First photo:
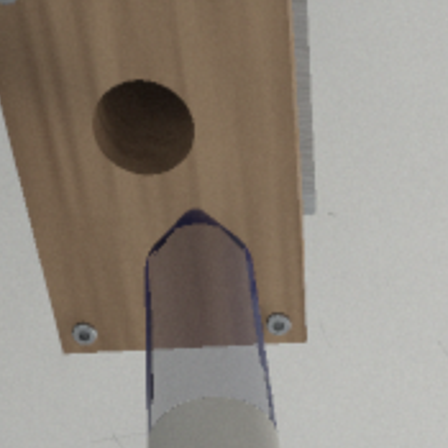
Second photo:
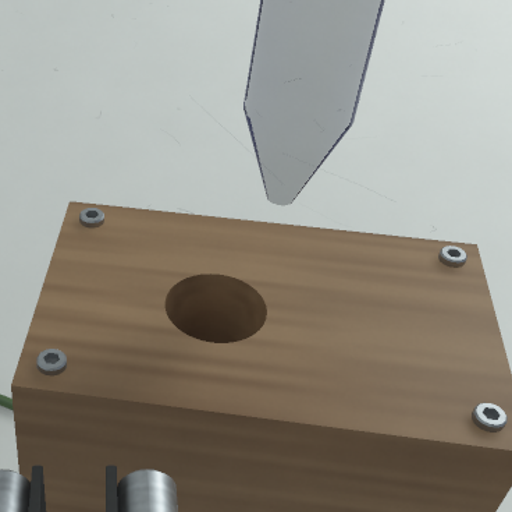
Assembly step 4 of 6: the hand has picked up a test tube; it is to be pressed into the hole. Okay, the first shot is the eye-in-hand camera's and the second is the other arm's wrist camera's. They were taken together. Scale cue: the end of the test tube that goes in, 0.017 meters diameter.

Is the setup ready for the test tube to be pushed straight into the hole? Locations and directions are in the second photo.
Not yet. Tilt the test tube's rear end 5.8 deg toward the viewer, pivoting on its tip. Move the test tube 7.5 mm to the left and 9.7 mm toward the viewer. Then slide it straight in.
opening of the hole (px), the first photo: (143, 128)
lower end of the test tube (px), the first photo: (195, 219)
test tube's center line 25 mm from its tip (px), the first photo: (202, 307)
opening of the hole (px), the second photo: (215, 307)
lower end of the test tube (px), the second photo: (279, 198)
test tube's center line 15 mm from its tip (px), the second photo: (297, 113)
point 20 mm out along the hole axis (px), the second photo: (230, 213)
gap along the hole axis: 17.4 mm
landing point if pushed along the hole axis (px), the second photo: (263, 278)
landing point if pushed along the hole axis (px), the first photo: (201, 168)
